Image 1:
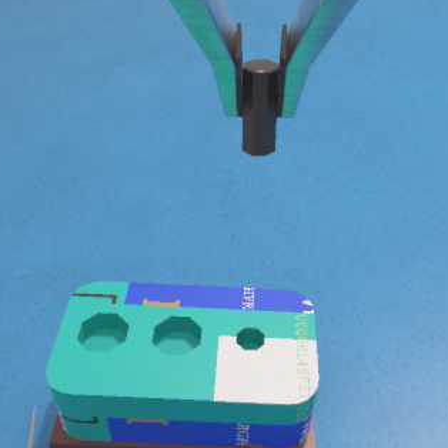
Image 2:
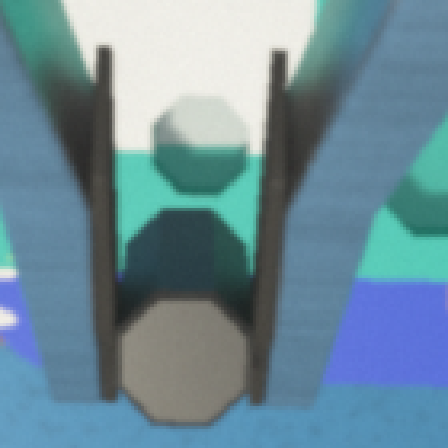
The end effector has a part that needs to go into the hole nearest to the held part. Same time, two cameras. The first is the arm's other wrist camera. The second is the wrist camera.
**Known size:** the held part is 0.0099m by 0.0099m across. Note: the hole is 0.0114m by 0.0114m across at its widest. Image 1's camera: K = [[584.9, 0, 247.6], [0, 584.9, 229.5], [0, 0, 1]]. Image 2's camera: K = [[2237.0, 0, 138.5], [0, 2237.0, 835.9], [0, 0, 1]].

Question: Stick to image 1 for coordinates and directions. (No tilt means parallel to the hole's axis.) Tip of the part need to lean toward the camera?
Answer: No

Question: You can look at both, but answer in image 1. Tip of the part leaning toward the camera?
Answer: Yes

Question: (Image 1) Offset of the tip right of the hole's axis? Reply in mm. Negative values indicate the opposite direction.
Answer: -1.2

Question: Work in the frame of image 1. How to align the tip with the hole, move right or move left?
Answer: right

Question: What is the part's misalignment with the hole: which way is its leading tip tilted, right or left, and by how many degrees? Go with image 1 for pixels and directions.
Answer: Right, 2 degrees

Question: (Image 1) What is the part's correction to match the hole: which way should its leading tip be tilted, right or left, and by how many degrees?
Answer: Left, 2 degrees

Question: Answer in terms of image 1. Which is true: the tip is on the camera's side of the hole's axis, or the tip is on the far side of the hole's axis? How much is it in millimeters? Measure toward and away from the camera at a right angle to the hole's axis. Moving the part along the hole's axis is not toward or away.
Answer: 2.3 mm to the far side

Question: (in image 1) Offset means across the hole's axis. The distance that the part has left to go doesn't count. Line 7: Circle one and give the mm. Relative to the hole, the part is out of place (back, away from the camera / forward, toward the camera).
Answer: Back, away from the camera, 2.3 mm
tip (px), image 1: [258, 149]
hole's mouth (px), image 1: [250, 338]
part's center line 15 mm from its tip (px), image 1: [259, 102]
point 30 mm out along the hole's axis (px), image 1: [253, 287]
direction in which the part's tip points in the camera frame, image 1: [-0.01, 0.82, 0.57]
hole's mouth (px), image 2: [200, 146]
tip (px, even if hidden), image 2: [186, 268]
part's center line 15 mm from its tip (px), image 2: [184, 319]
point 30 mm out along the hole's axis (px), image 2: [193, 170]
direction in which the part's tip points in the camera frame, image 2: [0.02, -0.48, 0.88]
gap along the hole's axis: 88.6 mm
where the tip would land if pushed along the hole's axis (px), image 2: [209, 166]
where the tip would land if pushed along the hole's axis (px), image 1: [247, 333]
